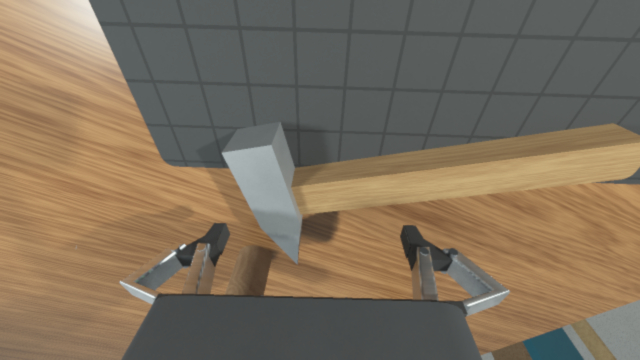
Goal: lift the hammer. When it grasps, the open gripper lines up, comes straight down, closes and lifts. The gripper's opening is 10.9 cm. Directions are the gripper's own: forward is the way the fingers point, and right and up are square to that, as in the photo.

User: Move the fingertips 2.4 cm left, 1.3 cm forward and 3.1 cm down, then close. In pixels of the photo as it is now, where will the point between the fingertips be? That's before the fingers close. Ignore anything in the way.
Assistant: (284, 242)

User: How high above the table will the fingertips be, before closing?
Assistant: 3.2 cm

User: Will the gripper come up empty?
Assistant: Yes

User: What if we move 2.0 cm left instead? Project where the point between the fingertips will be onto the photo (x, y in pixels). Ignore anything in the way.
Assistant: (282, 229)

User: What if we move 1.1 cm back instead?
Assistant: (312, 244)

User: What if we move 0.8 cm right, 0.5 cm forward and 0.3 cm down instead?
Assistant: (326, 225)

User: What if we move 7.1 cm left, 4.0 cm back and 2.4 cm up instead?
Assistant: (147, 262)

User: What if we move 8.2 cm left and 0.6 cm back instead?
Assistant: (181, 235)

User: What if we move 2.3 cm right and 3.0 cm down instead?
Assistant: (347, 258)

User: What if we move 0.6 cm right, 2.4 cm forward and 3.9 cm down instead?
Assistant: (324, 237)

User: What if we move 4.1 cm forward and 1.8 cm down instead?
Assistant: (317, 204)
